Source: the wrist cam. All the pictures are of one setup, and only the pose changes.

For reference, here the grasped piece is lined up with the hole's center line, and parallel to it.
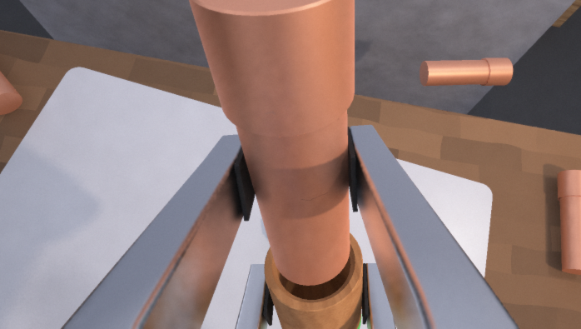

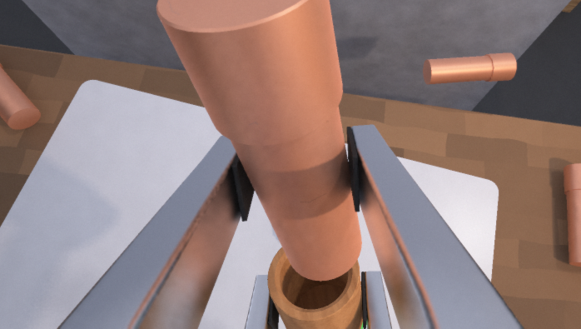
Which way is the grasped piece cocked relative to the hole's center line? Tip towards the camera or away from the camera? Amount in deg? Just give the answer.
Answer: 1° away
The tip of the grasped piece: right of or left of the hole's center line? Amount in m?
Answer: 0.0074 m right
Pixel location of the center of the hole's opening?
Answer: (313, 272)
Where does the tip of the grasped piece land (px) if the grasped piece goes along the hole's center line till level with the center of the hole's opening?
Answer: (329, 270)
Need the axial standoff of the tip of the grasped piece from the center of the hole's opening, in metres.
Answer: 0.0239

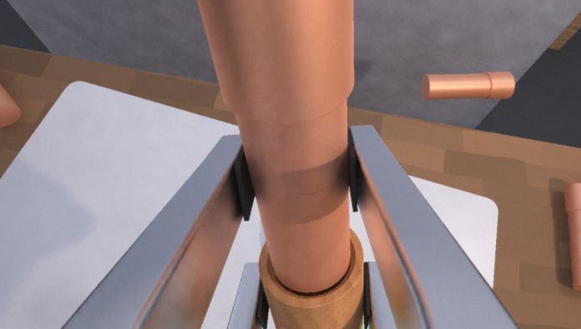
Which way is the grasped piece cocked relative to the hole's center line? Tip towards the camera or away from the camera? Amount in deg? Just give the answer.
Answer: 1° towards
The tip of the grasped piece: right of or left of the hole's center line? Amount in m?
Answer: 0.0000 m
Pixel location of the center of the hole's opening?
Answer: (311, 256)
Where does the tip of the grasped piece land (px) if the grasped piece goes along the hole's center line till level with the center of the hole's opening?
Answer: (311, 256)
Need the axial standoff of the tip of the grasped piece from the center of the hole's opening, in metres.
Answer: 0.0003

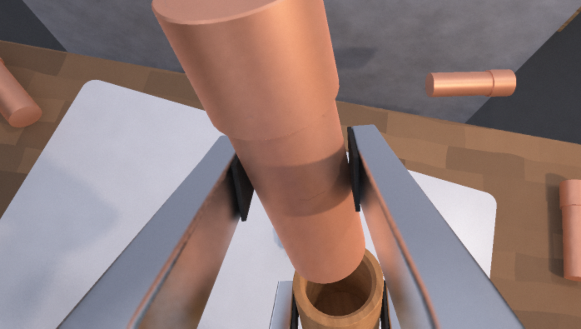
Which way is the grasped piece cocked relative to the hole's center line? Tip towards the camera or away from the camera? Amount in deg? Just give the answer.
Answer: 0°
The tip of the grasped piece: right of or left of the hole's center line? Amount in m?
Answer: 0.0035 m left
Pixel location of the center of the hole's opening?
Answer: (338, 279)
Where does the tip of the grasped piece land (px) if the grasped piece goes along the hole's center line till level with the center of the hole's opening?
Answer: (330, 280)
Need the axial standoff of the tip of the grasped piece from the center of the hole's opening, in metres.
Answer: 0.0305

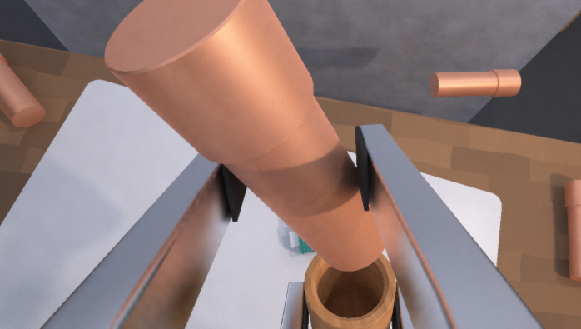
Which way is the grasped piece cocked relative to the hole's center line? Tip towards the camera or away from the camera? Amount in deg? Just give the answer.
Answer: 7° away
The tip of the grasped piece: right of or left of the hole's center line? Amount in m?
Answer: 0.0014 m right
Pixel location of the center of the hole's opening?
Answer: (349, 280)
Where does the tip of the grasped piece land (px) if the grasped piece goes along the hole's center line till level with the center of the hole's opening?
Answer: (352, 269)
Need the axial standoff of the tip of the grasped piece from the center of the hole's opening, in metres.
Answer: 0.0310

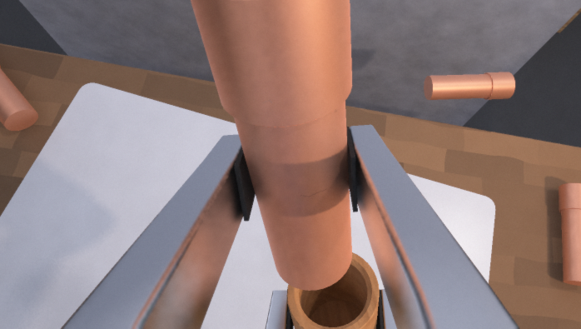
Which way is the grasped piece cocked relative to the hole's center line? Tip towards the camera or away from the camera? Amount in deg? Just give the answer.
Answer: 3° towards
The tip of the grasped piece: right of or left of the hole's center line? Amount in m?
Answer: 0.0066 m left
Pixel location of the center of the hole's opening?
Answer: (333, 289)
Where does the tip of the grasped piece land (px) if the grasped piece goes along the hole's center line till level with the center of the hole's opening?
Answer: (318, 288)
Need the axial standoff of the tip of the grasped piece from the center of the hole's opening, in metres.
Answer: 0.0316

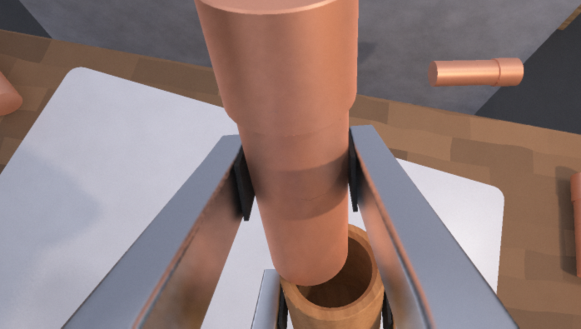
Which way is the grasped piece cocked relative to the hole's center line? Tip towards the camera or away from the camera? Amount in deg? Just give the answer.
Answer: 1° away
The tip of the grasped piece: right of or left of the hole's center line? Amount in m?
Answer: 0.0085 m left
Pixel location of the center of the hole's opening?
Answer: (332, 265)
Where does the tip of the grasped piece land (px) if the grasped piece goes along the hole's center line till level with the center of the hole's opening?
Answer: (309, 250)
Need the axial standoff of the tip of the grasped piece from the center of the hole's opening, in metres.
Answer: 0.0010

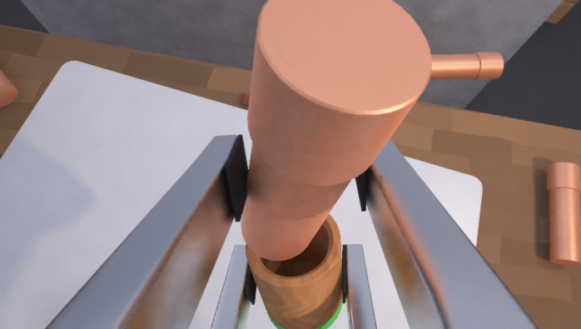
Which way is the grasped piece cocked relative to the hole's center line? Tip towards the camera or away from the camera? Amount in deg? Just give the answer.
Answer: 18° away
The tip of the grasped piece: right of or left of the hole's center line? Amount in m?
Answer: 0.0046 m left
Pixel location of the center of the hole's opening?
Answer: (293, 240)
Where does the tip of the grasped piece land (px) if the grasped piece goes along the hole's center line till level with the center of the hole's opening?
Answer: (281, 236)
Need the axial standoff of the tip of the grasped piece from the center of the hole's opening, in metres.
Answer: 0.0107
